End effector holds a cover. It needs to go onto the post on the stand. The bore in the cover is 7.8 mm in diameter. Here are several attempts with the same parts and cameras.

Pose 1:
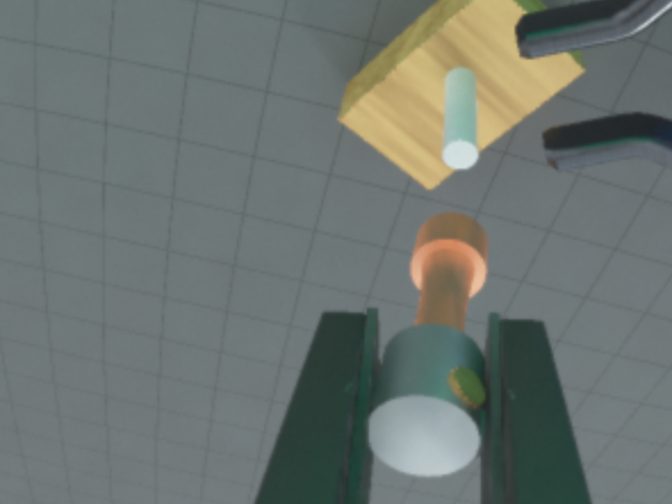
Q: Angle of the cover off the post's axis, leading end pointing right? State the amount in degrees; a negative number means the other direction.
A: 4

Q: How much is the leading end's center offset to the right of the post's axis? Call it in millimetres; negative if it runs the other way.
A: -1.3

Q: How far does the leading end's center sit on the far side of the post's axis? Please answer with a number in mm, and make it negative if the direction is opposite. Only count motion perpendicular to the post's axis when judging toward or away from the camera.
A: -0.1

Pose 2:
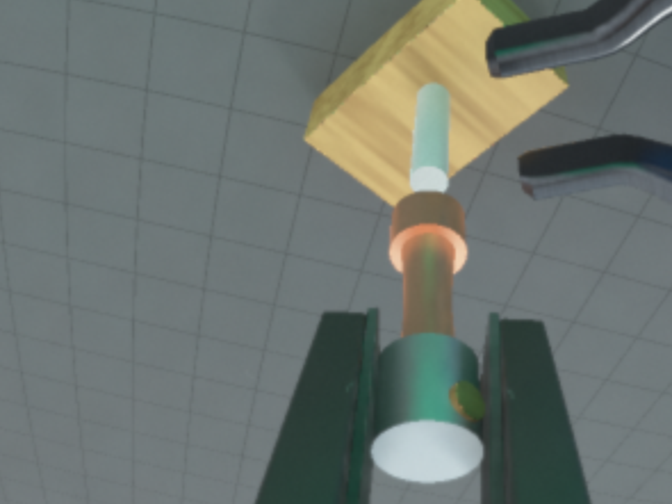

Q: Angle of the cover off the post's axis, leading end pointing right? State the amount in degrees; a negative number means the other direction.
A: -2

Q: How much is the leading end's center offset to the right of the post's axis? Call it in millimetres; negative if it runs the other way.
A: 0.3

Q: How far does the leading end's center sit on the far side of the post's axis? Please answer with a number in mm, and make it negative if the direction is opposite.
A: -1.2

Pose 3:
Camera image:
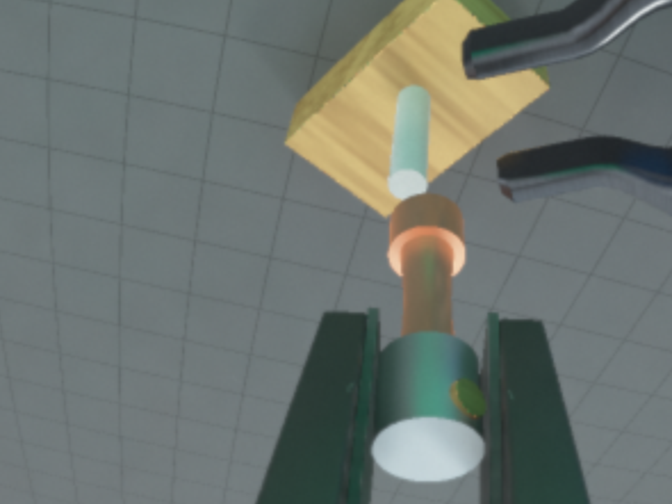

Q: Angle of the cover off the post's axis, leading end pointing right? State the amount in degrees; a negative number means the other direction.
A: -2

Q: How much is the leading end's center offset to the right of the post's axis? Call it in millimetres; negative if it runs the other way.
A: 4.0

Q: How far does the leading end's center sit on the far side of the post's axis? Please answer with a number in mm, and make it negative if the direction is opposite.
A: -0.3

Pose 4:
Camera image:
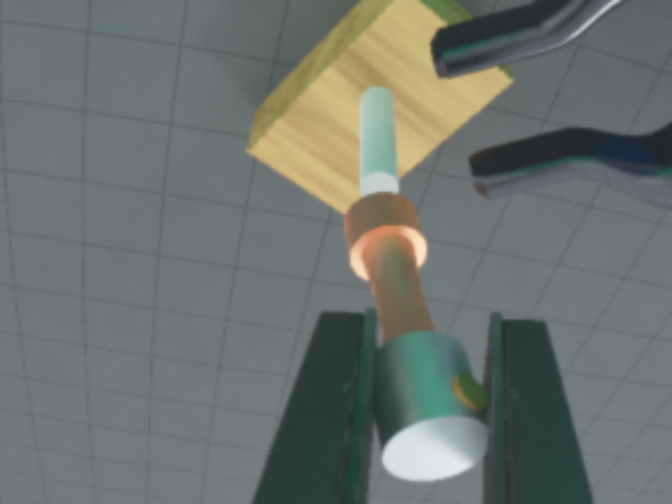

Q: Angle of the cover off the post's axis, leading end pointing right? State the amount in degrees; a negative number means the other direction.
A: -8

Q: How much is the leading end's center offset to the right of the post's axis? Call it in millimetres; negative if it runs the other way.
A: 0.0

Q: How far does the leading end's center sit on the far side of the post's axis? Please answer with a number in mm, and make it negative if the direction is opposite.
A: -0.2

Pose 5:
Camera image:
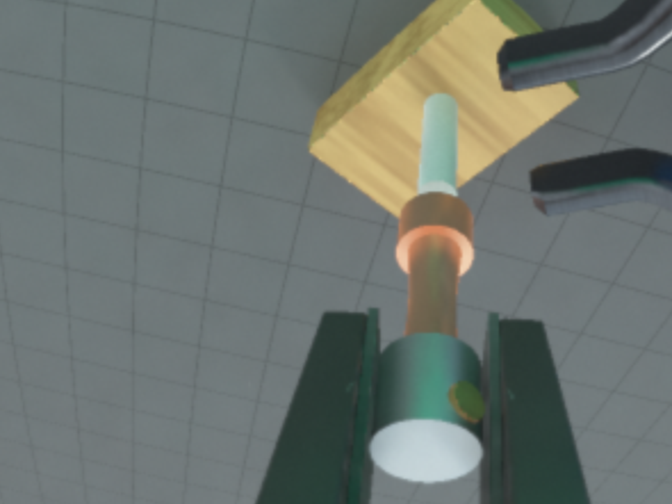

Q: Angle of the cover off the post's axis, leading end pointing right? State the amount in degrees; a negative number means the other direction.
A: 0

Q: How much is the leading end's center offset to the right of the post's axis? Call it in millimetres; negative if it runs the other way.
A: 0.0

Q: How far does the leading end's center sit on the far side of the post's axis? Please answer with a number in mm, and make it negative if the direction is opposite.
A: 0.0

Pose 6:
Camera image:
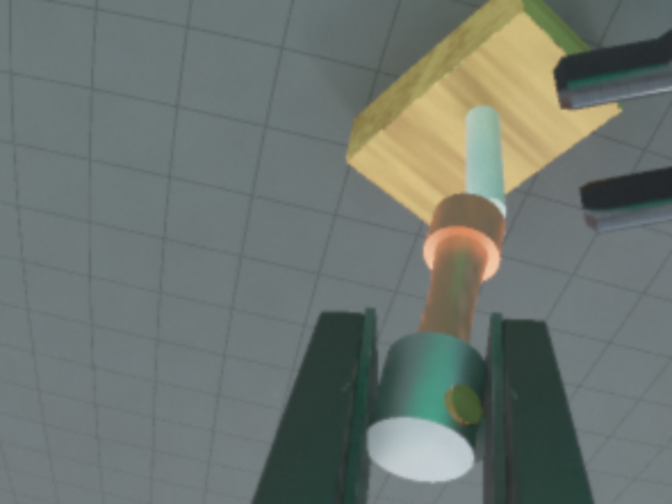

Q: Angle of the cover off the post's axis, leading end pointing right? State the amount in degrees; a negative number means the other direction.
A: 8

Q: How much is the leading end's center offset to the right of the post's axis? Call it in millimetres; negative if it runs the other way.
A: -3.1

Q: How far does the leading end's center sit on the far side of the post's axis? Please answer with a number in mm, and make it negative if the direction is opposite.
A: -1.5

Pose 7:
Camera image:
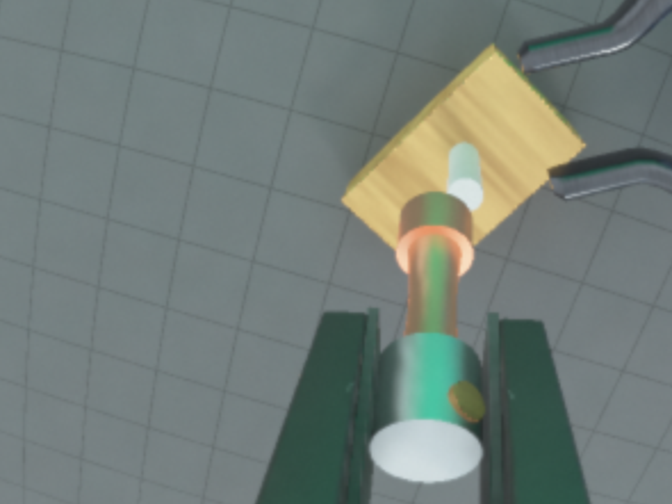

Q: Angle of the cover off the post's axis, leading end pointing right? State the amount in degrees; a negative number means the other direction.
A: 0

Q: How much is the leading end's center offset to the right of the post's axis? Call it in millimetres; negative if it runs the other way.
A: -5.6

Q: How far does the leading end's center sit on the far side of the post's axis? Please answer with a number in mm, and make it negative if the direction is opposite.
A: -2.7
